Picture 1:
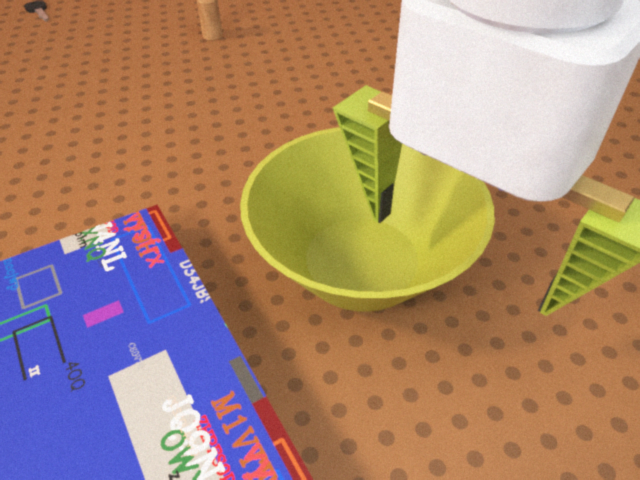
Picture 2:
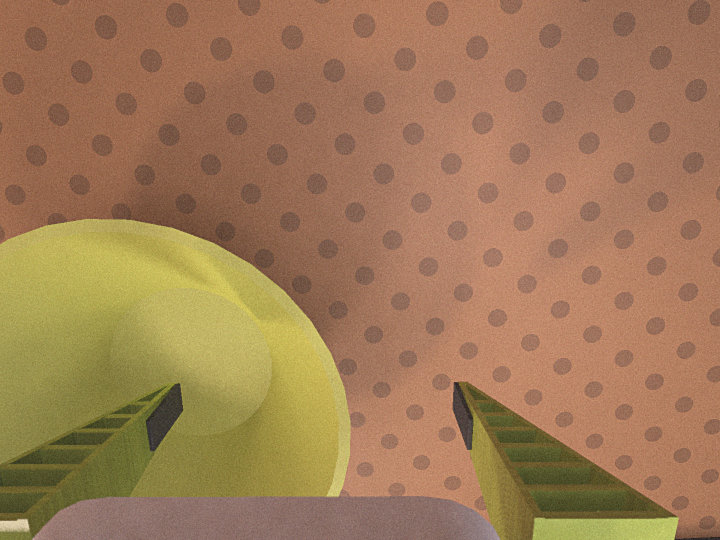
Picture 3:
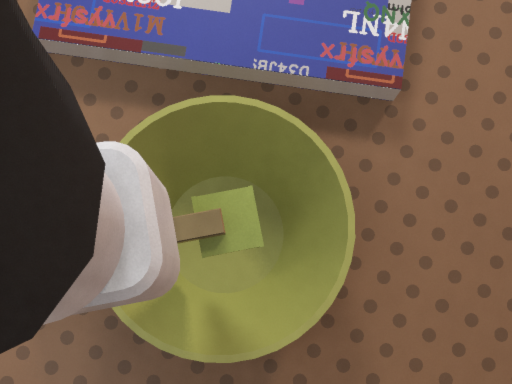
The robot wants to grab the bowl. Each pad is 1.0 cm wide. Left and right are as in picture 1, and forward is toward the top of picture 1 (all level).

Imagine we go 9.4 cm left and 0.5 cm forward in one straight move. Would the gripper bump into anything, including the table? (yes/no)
yes
